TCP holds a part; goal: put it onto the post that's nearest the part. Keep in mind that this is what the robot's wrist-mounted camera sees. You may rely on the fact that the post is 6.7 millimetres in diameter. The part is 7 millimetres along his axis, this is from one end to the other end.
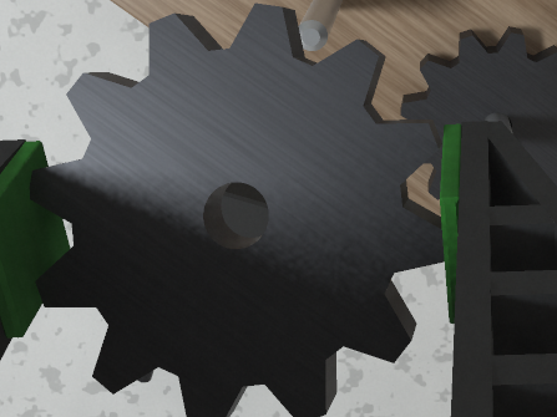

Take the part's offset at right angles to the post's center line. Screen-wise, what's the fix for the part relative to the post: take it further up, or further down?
Take it further up on the screen.

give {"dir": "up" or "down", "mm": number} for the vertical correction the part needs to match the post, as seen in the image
{"dir": "up", "mm": 1.2}

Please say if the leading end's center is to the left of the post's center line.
no

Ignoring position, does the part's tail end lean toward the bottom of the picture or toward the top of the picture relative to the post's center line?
up

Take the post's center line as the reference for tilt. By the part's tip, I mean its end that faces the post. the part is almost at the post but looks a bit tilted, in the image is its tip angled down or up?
its tip is angled down.
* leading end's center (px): [251, 206]
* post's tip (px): [311, 37]
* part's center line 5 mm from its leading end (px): [241, 212]
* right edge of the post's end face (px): [320, 37]
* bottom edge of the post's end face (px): [311, 45]
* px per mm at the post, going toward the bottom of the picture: 4.7

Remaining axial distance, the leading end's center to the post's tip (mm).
Can't tell exactly from nearly end-on: about 67 to 89 mm. A look from the side would settle it.
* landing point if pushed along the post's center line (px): [320, 42]
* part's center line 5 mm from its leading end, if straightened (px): [244, 223]
